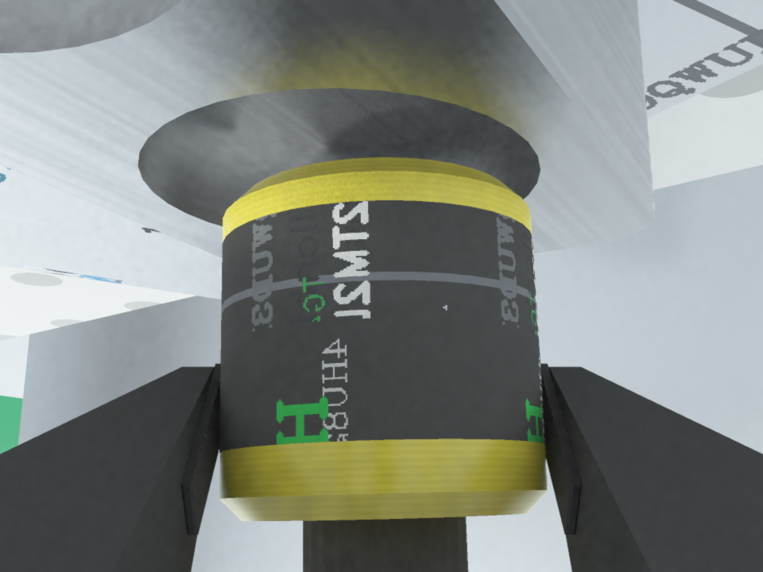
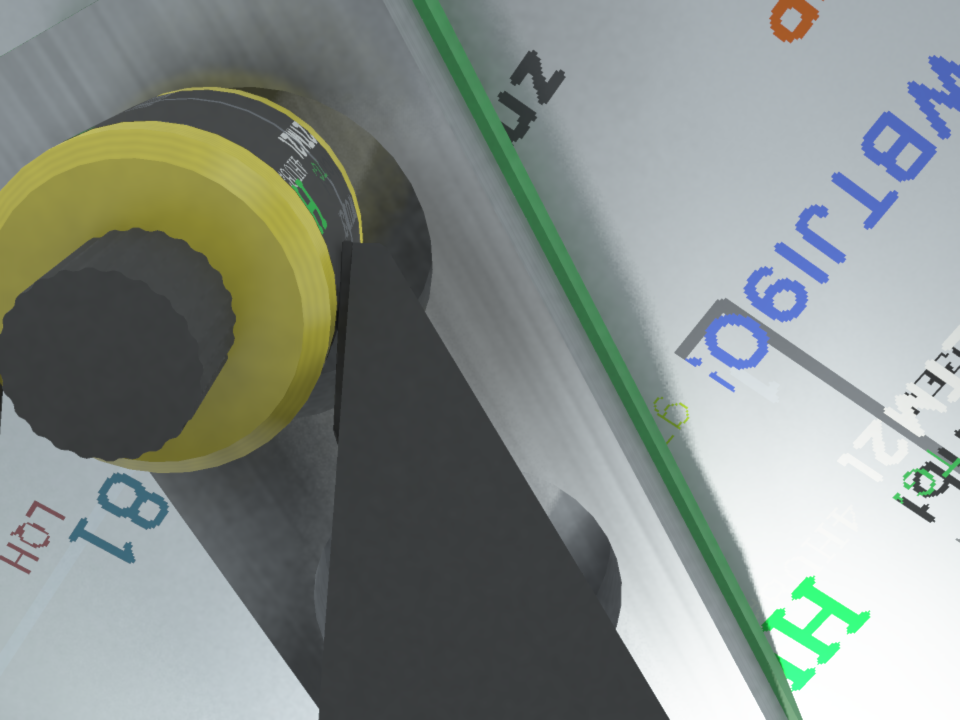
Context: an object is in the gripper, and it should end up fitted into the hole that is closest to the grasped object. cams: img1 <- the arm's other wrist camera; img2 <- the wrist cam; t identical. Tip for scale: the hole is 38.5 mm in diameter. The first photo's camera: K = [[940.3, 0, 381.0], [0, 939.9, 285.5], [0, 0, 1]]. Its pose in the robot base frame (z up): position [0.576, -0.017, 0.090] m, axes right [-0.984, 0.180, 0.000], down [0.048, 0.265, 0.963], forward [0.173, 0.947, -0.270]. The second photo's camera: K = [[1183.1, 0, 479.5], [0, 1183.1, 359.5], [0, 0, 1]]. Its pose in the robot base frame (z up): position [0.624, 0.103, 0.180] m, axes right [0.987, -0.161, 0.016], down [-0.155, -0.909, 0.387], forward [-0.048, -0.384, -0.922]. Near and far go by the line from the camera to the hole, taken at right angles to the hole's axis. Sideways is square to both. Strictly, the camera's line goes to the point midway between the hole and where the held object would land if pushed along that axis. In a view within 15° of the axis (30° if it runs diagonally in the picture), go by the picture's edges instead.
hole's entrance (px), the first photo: [340, 181]
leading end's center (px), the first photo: [376, 204]
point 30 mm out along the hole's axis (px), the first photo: [336, 495]
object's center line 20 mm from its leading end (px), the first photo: [381, 401]
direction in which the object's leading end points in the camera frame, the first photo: [-0.02, -0.97, 0.22]
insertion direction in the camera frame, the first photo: [0.00, -0.96, 0.27]
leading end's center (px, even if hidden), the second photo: [222, 228]
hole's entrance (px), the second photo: [258, 263]
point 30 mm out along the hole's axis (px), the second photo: [203, 371]
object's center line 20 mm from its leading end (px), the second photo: [176, 280]
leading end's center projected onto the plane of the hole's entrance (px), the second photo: [224, 226]
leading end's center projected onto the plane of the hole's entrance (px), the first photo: [376, 196]
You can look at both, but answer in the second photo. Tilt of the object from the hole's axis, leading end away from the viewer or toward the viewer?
away
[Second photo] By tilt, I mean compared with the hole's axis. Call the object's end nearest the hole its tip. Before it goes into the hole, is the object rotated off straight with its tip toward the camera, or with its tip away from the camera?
It's rotated with its tip away from the camera.
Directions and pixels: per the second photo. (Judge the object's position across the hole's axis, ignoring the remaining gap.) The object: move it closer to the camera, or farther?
Farther
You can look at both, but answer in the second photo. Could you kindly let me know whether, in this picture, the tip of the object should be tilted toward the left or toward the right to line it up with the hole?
The tip should be tilted toward the left.
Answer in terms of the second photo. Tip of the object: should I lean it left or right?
Left.
